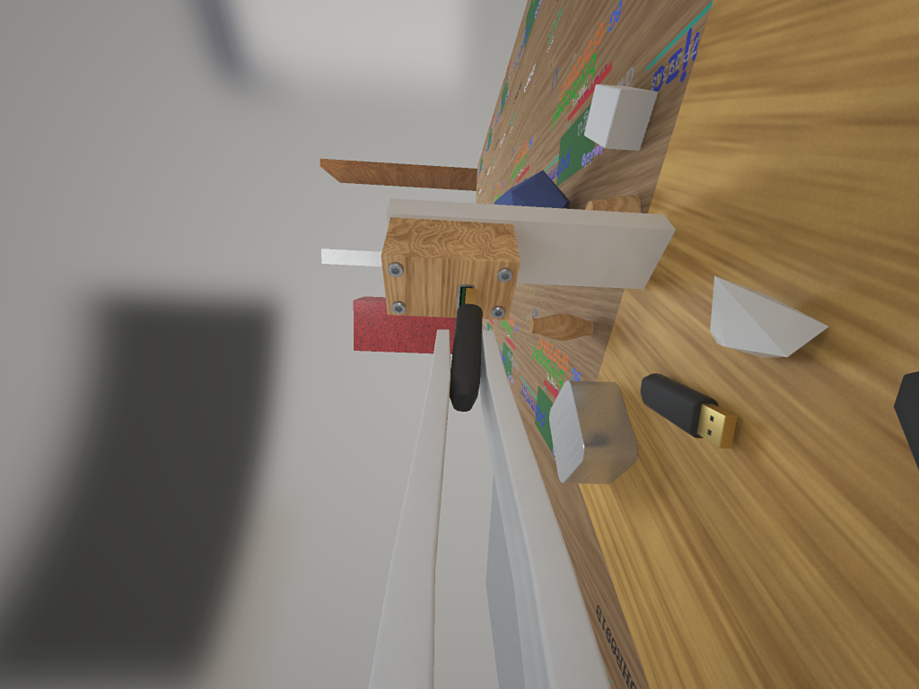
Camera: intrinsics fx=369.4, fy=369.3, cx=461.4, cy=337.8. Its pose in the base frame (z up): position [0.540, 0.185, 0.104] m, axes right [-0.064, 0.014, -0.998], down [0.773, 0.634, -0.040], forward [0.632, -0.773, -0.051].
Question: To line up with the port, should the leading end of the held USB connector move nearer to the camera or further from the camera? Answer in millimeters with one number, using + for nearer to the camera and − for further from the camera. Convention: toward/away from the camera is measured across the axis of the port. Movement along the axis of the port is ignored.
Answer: -1.8
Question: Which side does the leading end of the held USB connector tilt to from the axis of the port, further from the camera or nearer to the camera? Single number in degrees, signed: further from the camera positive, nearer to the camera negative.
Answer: 1
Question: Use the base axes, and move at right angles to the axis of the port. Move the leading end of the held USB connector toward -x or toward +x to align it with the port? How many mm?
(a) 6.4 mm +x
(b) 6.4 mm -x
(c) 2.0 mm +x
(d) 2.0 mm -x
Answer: c
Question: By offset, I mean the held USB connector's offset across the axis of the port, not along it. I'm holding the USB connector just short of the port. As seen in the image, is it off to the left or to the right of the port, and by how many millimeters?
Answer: To the right, 2.2 mm
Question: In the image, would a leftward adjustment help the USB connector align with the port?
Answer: Yes
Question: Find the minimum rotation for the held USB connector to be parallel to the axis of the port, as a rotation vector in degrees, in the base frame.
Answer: [-4, 1, -1]
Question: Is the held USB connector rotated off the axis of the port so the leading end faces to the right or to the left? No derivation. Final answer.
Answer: right
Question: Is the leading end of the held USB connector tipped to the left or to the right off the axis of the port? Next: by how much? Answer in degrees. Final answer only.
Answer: right, 4°
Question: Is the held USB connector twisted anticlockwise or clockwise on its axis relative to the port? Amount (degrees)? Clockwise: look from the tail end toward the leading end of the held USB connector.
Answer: 0°
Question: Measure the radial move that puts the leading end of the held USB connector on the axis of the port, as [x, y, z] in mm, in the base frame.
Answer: [2.0, -0.3, 2.0]
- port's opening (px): x=465, y=297
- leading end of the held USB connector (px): x=470, y=299
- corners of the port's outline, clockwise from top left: x=460, y=286, x=472, y=286, x=469, y=308, x=458, y=308
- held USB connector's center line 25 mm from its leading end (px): x=467, y=341
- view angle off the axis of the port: 40°
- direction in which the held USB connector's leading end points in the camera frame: [0.06, -0.72, 0.70]
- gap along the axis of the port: 3.1 mm
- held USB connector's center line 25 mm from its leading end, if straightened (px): x=472, y=342
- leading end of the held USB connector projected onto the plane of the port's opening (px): x=470, y=294
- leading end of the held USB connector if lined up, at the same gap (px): x=465, y=302
